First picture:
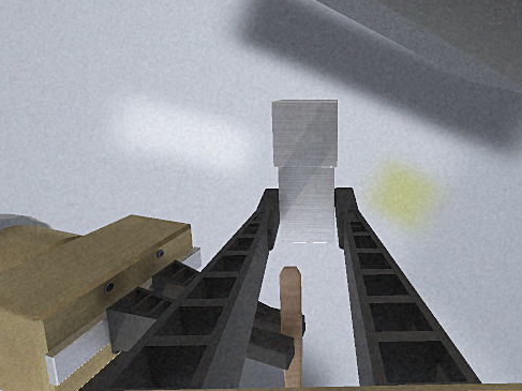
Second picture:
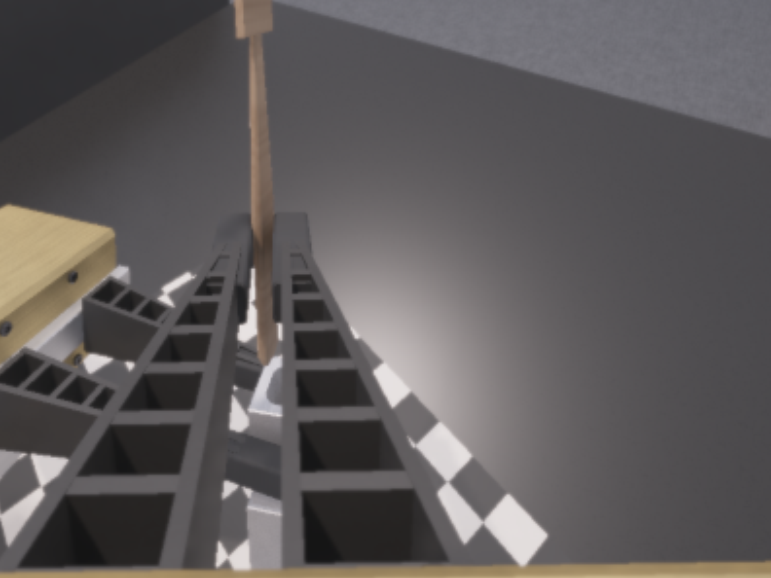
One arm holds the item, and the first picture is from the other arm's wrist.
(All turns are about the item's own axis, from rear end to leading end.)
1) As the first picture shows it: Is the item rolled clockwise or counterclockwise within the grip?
Counterclockwise
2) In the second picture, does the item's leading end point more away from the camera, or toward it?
Away
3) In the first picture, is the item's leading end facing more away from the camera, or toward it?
Toward
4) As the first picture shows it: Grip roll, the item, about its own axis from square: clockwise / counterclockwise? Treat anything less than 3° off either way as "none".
Counterclockwise
